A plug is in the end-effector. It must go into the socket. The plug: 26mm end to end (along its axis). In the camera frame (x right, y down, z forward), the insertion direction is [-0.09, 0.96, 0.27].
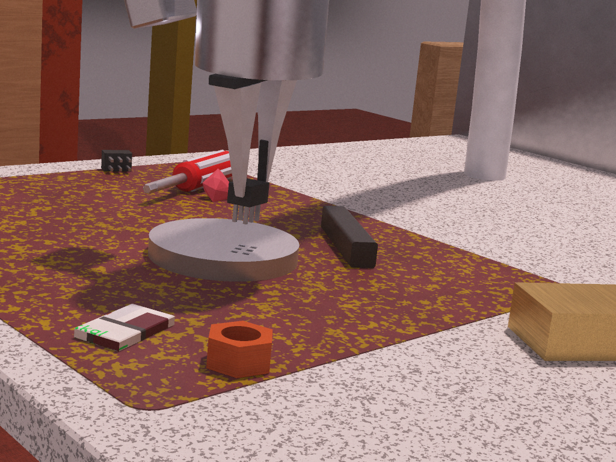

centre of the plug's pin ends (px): (245, 221)
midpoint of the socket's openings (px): (244, 249)
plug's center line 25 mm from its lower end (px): (249, 183)
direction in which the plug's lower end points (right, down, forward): [-0.11, 0.97, 0.21]
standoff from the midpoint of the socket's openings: 19.5 mm
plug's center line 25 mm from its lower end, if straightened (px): (248, 184)
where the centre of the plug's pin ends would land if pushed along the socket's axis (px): (243, 249)
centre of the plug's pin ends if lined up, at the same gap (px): (246, 221)
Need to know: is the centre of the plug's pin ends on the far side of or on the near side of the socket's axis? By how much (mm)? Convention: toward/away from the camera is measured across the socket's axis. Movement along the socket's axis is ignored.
Can't tell exactly from this view: somewhere between 2.0 mm to the near side and 8.0 mm to the far side. I'd look again from closer, or from another side.
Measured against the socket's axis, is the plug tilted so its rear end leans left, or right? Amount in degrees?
right, 1°
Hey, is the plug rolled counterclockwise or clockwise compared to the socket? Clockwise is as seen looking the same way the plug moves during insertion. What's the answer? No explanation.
clockwise
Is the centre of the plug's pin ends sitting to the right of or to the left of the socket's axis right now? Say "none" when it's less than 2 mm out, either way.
none
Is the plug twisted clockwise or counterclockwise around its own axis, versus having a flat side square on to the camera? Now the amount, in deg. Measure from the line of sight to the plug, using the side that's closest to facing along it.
clockwise, 27°
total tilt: 3°
